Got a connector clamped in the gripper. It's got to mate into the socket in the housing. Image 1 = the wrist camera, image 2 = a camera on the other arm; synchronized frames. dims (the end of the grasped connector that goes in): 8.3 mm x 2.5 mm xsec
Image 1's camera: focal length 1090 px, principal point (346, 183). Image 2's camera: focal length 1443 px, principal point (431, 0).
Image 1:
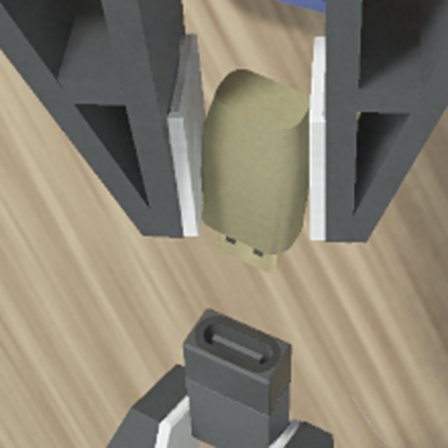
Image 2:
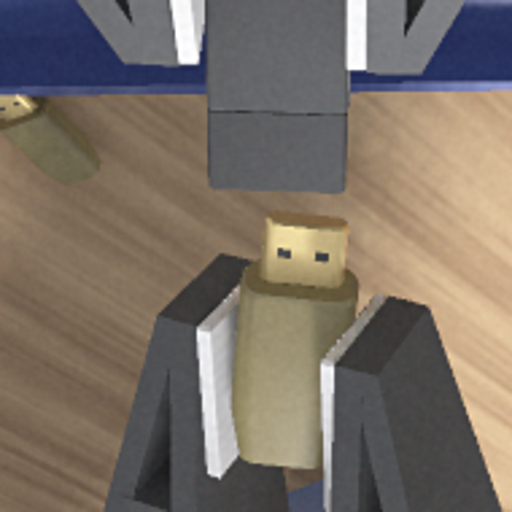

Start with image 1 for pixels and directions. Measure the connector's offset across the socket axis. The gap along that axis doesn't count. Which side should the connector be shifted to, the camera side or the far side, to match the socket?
The camera side, 7 mm.

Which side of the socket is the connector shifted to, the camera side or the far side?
The far side, 7 mm.

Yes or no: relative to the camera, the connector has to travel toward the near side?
Yes

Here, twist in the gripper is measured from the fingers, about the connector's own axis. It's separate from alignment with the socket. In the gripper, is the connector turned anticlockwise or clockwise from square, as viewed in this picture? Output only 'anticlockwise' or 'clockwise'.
clockwise

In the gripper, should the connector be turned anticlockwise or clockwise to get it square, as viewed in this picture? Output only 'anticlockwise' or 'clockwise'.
anticlockwise

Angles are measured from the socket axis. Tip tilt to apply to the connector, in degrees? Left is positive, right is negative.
-4°

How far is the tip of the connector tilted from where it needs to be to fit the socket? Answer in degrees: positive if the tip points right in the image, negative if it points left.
-4°

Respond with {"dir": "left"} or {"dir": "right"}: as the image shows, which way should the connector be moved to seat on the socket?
{"dir": "left"}

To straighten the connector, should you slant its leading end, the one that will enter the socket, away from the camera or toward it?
toward
